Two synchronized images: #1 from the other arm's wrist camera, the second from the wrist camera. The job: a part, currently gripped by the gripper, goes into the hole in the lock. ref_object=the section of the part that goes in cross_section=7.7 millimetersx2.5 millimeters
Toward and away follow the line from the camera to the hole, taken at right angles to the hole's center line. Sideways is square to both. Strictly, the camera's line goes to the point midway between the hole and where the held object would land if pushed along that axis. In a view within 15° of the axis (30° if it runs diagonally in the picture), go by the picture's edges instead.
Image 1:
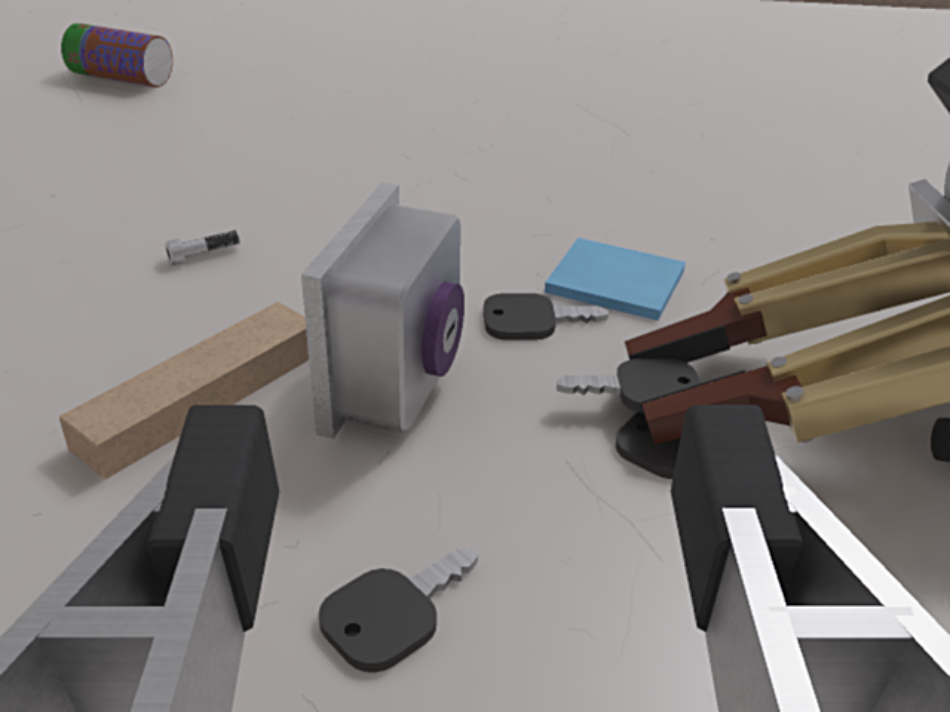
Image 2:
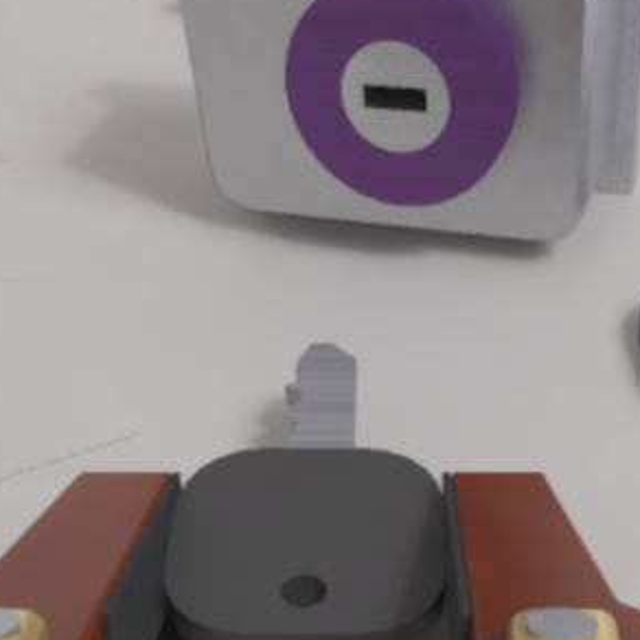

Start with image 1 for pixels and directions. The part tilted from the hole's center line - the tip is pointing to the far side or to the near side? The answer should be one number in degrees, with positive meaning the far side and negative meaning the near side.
-15
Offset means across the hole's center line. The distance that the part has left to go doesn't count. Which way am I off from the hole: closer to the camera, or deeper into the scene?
Deeper into the scene.
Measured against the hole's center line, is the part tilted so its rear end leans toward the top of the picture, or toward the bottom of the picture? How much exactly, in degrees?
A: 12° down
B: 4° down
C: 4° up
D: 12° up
D
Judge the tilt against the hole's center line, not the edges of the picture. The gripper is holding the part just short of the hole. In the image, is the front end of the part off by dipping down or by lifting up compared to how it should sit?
down
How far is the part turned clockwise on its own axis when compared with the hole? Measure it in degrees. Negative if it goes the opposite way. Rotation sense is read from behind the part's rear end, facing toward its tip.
+4
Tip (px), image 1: [556, 385]
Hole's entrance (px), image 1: [450, 330]
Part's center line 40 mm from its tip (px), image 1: [687, 385]
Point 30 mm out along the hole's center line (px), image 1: [547, 349]
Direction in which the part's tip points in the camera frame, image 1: [-1.00, 0.01, -0.02]
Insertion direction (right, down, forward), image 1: [-0.96, -0.19, 0.23]
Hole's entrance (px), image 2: [394, 98]
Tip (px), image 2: [322, 352]
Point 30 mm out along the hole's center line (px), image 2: [305, 220]
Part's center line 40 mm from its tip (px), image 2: [303, 618]
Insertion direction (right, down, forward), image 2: [0.31, -0.68, 0.66]
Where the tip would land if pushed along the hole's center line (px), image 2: [414, 205]
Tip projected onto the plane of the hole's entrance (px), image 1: [451, 364]
